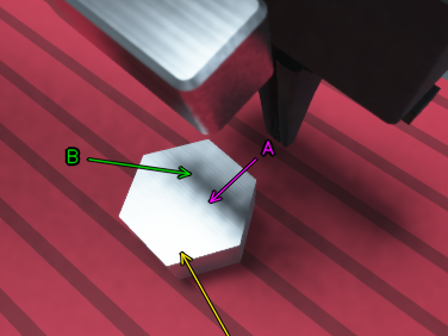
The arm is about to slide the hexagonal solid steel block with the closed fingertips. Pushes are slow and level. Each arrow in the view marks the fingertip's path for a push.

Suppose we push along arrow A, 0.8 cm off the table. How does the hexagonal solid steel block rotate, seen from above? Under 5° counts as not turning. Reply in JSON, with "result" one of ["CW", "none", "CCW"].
{"result": "none"}
